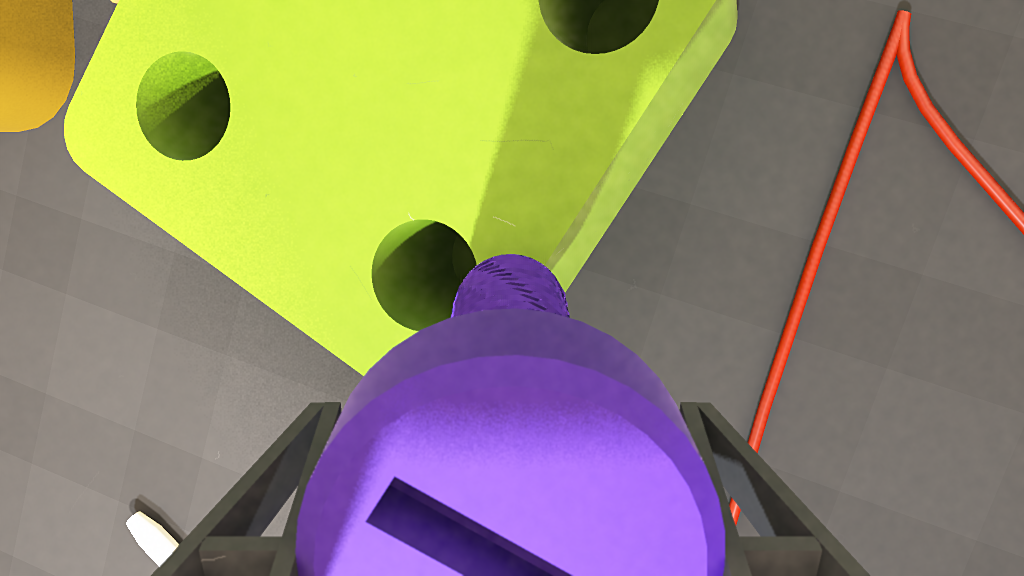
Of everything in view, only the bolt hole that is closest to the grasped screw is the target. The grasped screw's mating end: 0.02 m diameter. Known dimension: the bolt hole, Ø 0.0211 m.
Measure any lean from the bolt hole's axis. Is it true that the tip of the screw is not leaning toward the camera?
Yes
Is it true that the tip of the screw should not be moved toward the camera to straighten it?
No
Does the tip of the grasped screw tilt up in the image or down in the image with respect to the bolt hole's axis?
up
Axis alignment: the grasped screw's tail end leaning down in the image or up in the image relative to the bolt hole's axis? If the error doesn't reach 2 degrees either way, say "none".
down
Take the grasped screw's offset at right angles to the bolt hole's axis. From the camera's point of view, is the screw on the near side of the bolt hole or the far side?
The near side.
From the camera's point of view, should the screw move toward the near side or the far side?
Toward the far side.
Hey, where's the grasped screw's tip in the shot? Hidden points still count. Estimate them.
[510, 306]
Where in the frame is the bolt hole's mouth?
[424, 276]
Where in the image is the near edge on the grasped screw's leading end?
[558, 287]
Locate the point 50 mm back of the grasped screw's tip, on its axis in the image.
[510, 414]
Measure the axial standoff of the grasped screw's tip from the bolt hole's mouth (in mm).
4 mm
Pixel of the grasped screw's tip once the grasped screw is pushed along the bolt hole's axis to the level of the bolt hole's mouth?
[516, 303]
